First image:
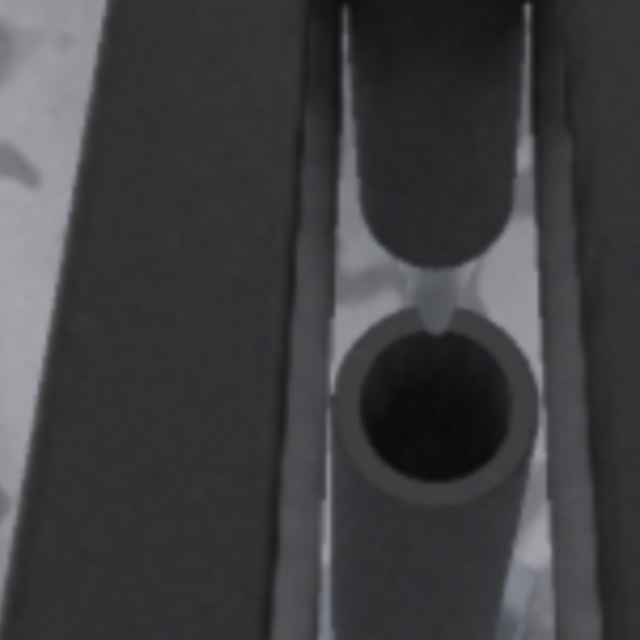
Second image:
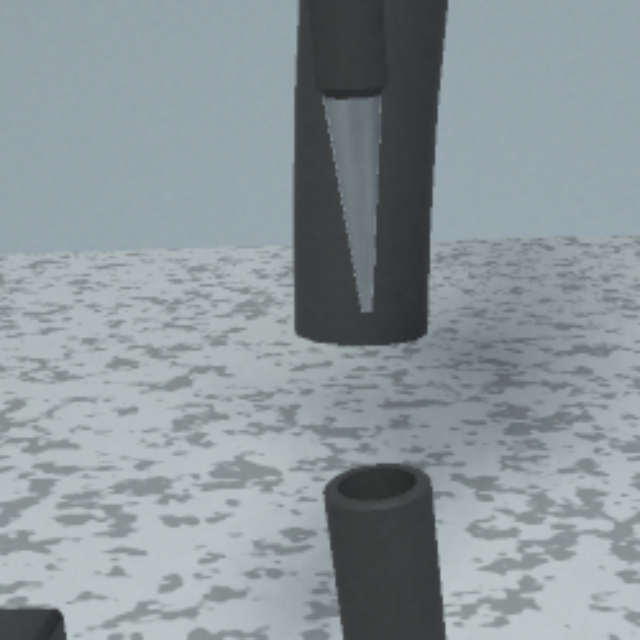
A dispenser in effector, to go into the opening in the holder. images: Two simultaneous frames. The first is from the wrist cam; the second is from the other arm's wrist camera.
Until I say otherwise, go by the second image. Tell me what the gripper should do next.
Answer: Tilt the dispenser's rear end 2 degrees left, pivoting on its leading end. Then push it straight in.
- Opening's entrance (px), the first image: (435, 405)
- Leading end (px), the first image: (436, 323)
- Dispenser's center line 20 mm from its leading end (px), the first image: (436, 218)
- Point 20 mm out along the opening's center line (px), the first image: (445, 307)
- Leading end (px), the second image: (367, 311)
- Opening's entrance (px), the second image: (376, 483)
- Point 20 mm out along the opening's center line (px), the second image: (358, 322)
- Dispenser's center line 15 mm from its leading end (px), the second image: (357, 175)
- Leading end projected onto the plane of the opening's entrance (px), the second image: (385, 480)
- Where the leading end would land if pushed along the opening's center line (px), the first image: (426, 424)
